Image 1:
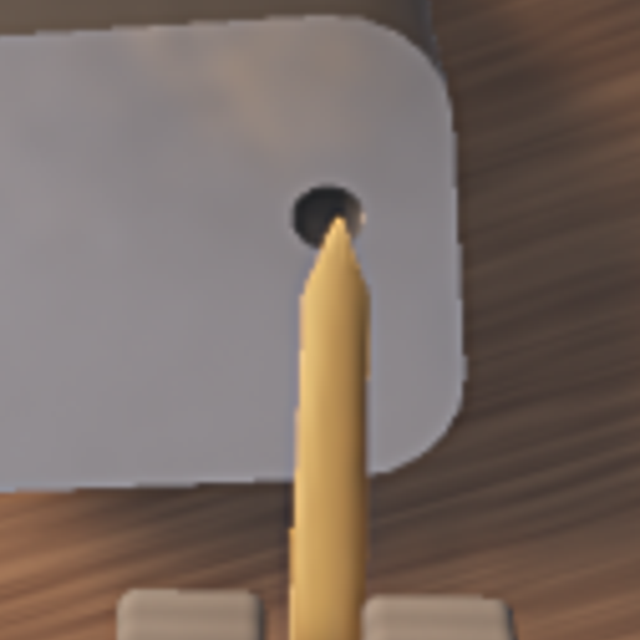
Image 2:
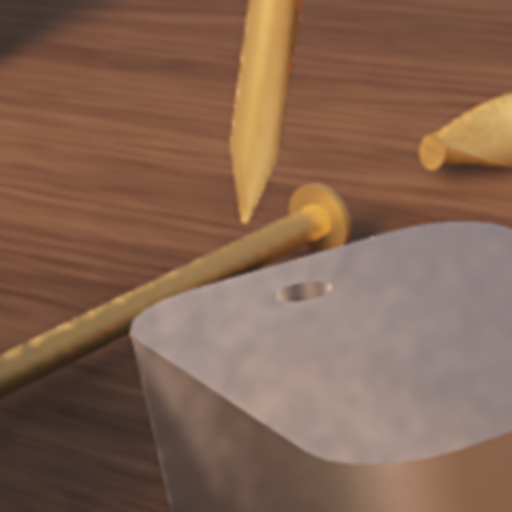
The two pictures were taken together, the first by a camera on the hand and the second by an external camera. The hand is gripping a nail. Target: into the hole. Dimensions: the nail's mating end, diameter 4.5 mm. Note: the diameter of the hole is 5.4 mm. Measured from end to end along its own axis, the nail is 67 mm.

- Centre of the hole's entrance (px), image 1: x=327, y=218
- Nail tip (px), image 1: x=339, y=222
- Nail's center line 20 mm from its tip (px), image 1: x=332, y=457
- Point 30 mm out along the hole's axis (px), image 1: x=349, y=459
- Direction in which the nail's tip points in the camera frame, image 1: [0.13, -0.64, 0.76]
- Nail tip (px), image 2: x=244, y=221
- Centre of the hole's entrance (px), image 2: x=302, y=291
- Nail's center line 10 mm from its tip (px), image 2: x=259, y=114
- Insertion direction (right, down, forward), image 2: [0.10, 0.90, 0.43]
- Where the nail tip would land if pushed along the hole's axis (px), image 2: x=260, y=301
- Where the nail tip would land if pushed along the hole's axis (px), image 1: x=333, y=168

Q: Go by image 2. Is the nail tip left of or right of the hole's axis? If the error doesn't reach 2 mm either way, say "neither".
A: Left

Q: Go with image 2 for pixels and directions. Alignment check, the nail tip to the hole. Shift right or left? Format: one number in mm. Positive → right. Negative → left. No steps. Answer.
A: 4.0

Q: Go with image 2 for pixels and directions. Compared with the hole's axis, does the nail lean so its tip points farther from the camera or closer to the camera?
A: Closer

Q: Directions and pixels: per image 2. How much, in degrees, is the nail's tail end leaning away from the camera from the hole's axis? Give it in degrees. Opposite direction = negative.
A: 2

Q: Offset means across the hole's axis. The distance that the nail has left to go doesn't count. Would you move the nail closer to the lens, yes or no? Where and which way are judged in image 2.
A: No

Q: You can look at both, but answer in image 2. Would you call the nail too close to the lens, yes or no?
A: Yes

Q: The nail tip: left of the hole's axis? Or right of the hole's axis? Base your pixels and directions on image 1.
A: Right

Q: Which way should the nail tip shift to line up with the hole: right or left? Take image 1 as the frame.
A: Left

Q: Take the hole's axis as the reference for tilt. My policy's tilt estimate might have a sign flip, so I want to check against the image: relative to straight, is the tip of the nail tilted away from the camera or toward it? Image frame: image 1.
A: The tip is tilted toward the camera.

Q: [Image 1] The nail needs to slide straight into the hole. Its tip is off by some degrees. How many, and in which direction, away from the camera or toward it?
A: 18 degrees, toward the camera.
